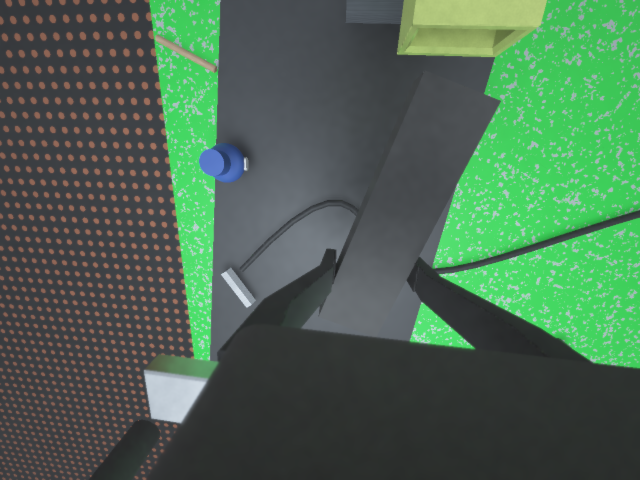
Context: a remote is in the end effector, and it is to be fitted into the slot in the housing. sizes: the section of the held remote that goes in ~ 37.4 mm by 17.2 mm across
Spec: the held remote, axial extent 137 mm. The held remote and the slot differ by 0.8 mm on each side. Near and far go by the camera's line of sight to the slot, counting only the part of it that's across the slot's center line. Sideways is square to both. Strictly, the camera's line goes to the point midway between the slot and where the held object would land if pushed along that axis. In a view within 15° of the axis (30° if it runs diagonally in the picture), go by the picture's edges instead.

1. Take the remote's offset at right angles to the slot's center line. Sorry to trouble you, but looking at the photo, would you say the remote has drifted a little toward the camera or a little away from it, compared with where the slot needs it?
away
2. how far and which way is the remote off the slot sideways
2 mm right
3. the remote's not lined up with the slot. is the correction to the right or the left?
to the left
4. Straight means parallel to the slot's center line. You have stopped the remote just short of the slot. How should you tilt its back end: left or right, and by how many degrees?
Right, 16°
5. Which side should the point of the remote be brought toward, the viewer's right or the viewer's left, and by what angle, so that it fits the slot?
The viewer's left, 16°
